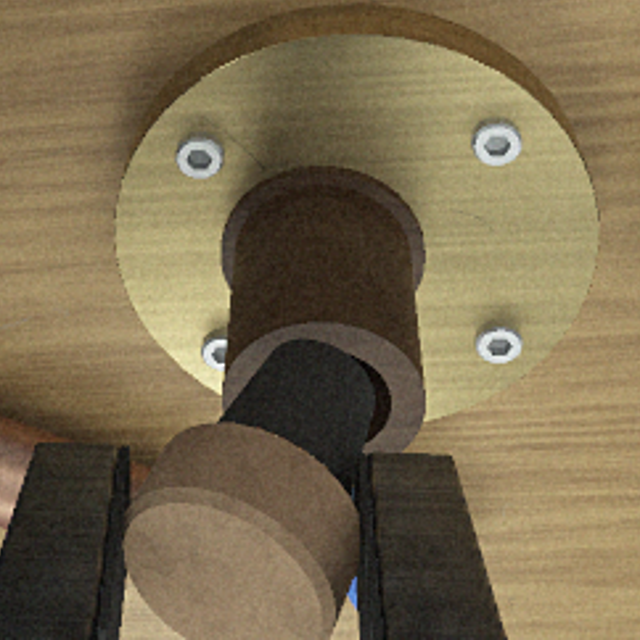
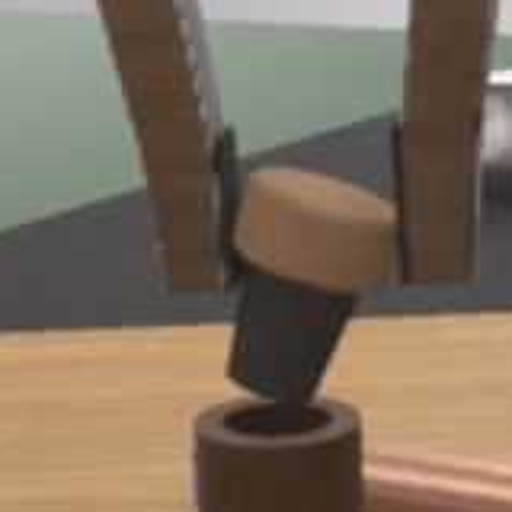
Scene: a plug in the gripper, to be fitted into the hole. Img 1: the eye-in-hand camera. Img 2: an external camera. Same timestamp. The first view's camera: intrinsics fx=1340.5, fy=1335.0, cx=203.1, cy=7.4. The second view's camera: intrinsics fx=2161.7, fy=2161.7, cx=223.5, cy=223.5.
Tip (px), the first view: [319, 385]
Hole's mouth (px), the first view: [323, 403]
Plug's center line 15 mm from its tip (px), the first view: [271, 481]
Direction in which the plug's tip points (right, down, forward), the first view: [0.40, -0.43, 0.81]
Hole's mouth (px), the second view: [277, 419]
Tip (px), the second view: [269, 385]
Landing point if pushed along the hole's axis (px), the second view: [272, 442]
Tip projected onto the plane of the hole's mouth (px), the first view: [319, 336]

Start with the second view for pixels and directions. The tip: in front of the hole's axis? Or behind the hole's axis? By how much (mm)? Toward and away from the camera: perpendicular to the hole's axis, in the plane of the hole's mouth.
10.2 mm in front

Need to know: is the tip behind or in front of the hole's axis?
In front

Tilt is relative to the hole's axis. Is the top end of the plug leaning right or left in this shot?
Right.

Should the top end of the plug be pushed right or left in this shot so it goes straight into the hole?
Left.

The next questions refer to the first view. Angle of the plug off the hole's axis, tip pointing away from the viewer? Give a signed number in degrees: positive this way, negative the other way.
-1
